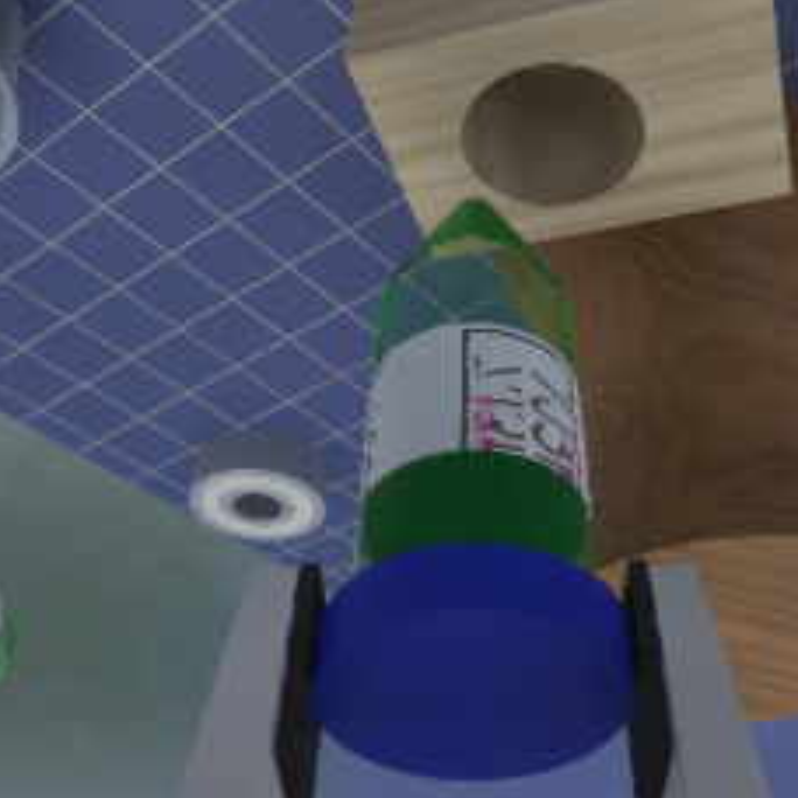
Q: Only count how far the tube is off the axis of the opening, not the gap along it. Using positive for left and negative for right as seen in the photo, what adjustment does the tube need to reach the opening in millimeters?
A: -13.2 mm

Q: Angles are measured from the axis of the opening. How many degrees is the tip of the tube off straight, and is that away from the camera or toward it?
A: 8.0°, away from the camera

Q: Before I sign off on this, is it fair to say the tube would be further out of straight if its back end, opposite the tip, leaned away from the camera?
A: No

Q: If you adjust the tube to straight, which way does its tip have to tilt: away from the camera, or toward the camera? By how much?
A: Toward the camera, 8.0 degrees

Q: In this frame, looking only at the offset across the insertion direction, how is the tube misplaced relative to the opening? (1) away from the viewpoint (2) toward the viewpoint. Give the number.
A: 1
